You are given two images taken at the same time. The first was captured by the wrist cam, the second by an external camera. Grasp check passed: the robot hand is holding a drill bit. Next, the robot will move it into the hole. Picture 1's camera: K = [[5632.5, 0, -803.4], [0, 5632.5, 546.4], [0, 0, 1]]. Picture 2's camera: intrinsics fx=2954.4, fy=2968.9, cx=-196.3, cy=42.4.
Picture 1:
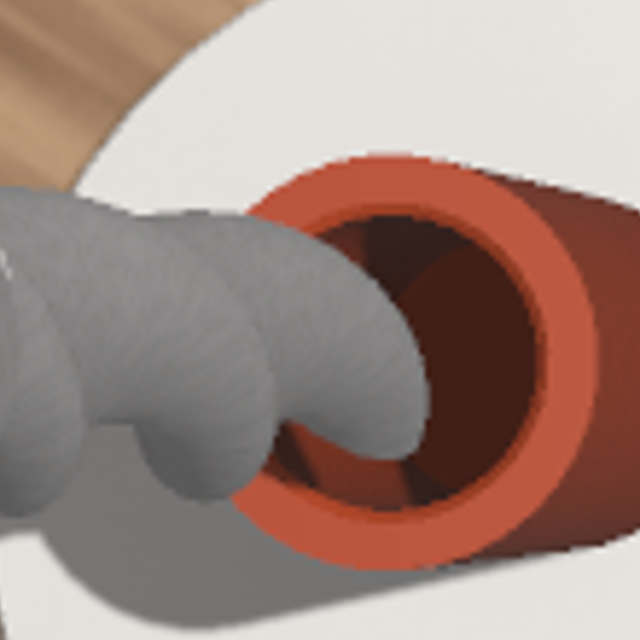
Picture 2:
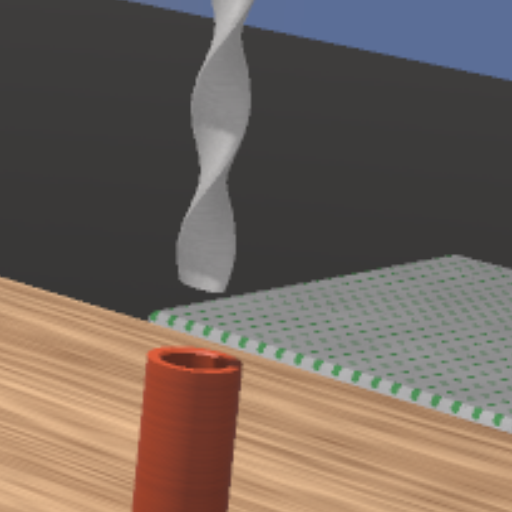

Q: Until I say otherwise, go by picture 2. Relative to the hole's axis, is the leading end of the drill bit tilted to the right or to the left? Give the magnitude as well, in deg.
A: 0°
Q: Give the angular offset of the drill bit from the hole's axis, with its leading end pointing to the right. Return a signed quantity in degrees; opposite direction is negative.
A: 0
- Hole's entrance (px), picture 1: x=385, y=362
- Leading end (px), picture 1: x=316, y=359
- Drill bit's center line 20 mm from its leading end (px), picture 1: x=209, y=356
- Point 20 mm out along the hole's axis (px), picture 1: x=289, y=357
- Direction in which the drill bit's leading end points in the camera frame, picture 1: [0.39, -0.03, 0.92]
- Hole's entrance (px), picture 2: x=194, y=359
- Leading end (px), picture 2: x=202, y=286
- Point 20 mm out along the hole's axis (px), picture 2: x=205, y=260
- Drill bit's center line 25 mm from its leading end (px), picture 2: x=215, y=160
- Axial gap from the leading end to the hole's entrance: 14.8 mm
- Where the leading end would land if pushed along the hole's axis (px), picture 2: x=194, y=359
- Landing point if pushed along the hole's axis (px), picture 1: x=386, y=363
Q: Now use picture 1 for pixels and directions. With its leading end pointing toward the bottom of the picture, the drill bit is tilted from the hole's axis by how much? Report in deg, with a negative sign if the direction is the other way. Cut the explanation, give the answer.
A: 0
